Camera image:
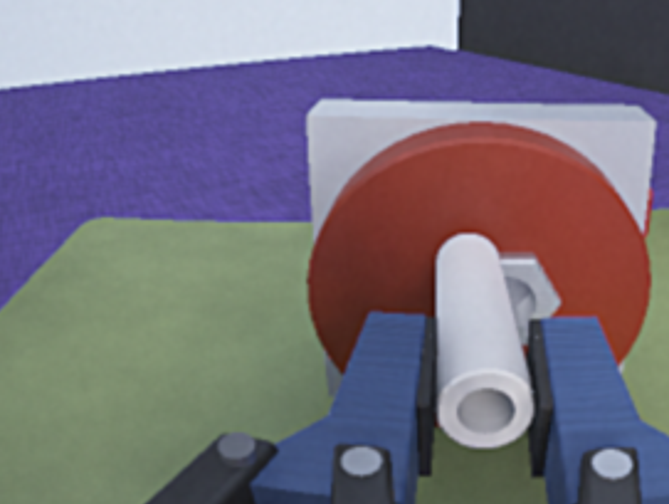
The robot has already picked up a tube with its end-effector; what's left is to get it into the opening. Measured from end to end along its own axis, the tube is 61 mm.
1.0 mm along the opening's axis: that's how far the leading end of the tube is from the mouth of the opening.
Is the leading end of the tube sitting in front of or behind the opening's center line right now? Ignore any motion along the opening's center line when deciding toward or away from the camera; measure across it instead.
in front
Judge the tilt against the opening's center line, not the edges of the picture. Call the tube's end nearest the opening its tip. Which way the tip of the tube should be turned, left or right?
It should be turned to the right.
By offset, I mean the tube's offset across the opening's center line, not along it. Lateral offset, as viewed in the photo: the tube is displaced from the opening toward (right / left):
Left
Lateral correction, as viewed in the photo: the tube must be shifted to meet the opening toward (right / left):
Right
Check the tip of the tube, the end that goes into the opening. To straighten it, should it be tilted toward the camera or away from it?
Toward the camera
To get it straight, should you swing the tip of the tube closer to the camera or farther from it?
closer
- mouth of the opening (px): [503, 305]
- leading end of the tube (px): [468, 263]
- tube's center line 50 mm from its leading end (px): [481, 373]
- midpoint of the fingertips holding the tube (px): [482, 354]
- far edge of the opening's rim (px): [505, 332]
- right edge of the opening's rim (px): [536, 301]
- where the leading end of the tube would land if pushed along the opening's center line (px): [468, 261]
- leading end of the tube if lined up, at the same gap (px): [503, 307]
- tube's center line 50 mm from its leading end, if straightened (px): [473, 400]
